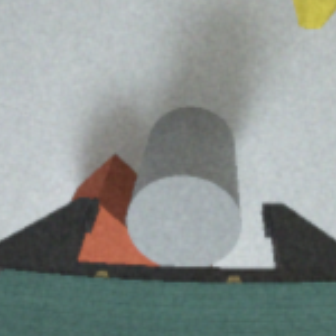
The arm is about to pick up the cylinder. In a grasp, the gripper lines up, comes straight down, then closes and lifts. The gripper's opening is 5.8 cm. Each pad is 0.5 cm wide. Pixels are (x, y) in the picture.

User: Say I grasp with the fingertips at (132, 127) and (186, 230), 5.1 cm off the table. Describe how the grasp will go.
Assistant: A finger hits the cylinder on the way in.
